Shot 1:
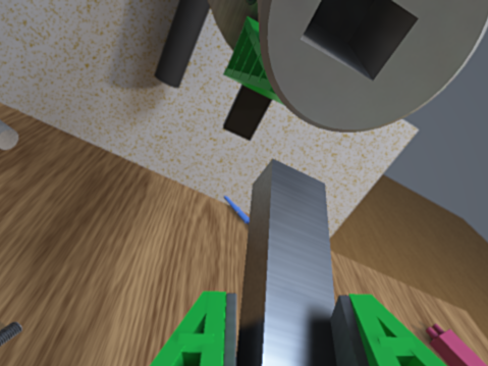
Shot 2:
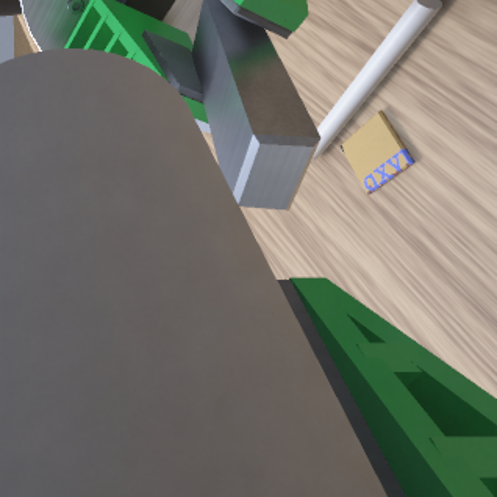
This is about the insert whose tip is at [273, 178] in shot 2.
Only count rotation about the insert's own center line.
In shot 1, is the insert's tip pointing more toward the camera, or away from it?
away
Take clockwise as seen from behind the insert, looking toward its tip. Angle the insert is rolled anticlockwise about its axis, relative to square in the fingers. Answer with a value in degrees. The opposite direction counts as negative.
-26
